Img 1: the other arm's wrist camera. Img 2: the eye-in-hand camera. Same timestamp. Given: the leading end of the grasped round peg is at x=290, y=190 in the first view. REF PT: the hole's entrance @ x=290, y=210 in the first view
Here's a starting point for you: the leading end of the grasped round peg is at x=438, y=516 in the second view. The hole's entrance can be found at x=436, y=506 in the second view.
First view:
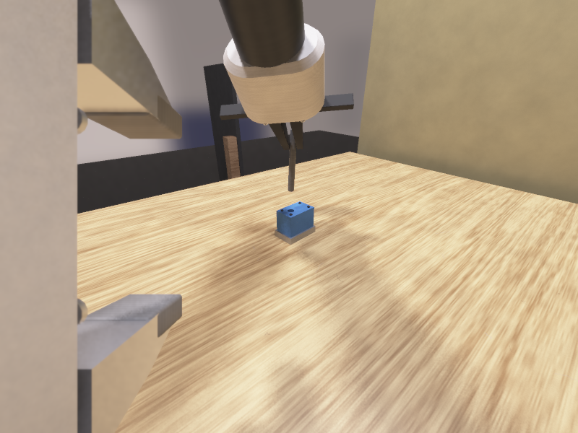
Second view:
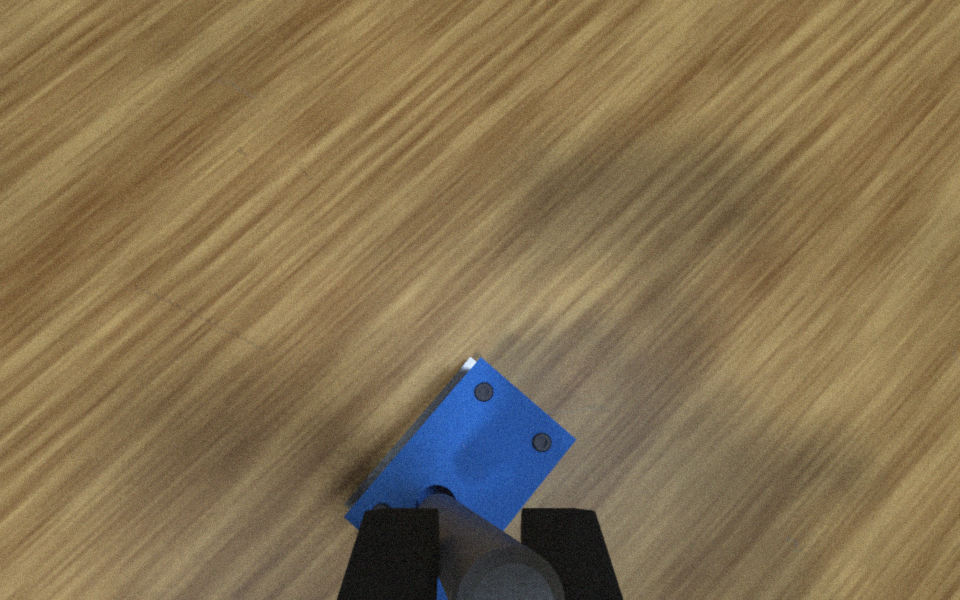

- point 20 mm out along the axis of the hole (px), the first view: x=290, y=196
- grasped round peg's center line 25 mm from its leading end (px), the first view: x=291, y=171
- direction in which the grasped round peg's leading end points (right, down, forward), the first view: [-0.04, 0.90, 0.44]
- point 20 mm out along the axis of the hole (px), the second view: x=438, y=517
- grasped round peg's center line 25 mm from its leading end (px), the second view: x=451, y=531
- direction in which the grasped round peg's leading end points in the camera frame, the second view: [-0.13, 0.21, 0.97]
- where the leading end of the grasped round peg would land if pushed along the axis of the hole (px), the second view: x=435, y=501
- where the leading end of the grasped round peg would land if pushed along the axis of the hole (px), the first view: x=290, y=210
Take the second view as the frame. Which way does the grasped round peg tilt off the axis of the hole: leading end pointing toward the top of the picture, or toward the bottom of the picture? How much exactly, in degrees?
down, 2°
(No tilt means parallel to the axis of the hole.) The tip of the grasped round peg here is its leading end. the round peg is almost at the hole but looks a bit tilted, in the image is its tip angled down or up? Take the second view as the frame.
its tip is angled down.
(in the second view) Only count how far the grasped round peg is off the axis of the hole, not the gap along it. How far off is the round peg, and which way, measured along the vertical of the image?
1.0 mm toward the top
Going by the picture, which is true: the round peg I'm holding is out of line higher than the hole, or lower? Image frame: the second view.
higher
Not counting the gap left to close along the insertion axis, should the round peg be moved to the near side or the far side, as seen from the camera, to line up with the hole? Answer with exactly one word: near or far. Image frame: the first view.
near
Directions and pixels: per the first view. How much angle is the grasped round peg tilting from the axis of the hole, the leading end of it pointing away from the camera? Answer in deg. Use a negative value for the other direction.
-2
